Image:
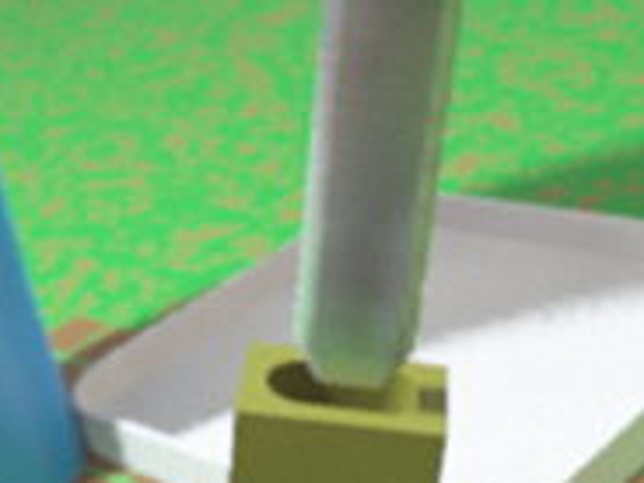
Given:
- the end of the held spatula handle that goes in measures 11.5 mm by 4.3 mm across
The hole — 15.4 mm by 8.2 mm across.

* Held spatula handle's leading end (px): [350, 378]
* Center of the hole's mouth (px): [345, 386]
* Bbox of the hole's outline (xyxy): [266, 360, 423, 414]
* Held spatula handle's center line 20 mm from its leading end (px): [372, 185]
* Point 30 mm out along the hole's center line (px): [379, 92]
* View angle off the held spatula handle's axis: 59 degrees
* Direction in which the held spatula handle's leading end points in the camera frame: [-0.08, 0.88, 0.48]
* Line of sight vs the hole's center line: 58 degrees
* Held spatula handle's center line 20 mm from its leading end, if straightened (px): [373, 185]
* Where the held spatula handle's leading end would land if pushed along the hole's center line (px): [348, 396]
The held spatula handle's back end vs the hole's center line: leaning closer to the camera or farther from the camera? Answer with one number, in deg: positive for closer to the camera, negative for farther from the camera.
0
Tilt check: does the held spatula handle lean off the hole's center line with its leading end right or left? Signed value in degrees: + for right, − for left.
0
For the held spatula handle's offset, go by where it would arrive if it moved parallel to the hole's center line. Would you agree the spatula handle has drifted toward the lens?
Yes
